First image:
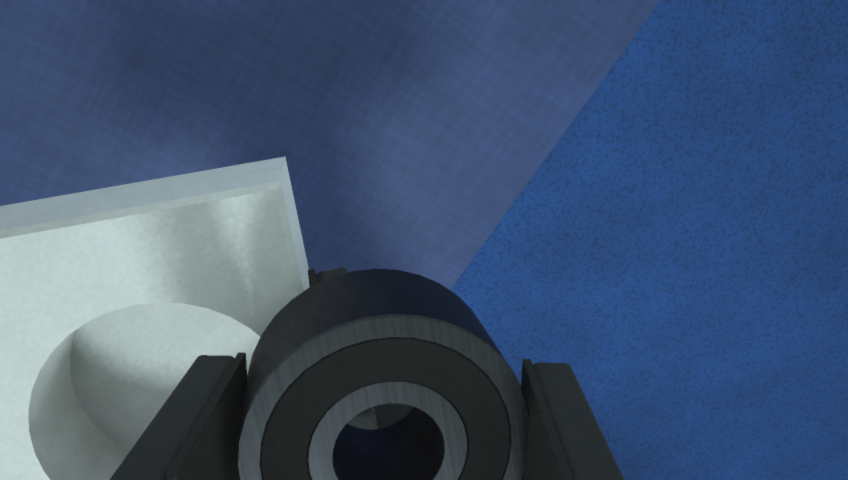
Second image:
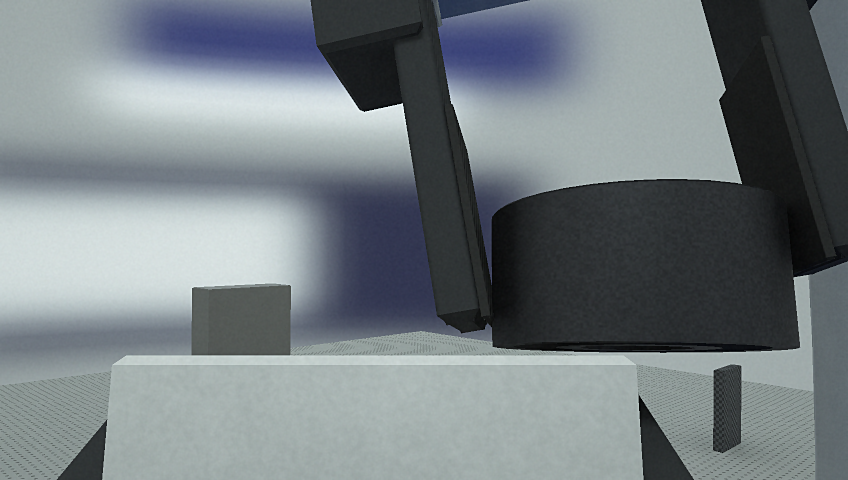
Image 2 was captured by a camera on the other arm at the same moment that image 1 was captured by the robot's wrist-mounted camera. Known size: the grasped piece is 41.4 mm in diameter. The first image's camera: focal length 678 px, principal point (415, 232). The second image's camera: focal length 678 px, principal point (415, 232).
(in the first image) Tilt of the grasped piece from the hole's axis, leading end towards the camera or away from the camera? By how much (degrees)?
Away, 1°
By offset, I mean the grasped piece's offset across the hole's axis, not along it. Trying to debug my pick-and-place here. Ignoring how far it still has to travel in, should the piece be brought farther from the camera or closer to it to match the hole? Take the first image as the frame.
Farther
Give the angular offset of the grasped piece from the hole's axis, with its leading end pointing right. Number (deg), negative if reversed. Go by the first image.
-1
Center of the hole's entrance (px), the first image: (168, 423)
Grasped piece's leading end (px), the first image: (374, 387)
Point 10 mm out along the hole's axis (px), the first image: (155, 459)
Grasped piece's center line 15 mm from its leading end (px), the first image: (385, 436)
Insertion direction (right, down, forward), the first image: [-0.15, -0.27, 0.95]
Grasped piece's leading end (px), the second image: (636, 348)
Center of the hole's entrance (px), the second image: (402, 358)
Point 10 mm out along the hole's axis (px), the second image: (402, 289)
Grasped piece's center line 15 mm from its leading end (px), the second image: (631, 245)
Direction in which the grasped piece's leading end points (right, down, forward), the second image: [-0.02, 0.98, -0.20]
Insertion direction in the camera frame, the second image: [0.00, 0.98, -0.19]
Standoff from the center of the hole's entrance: 1.5 mm
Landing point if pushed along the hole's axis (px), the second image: (636, 358)
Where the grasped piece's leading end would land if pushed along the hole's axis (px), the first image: (373, 382)
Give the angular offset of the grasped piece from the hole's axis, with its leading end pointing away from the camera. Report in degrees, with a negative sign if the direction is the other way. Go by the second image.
-1
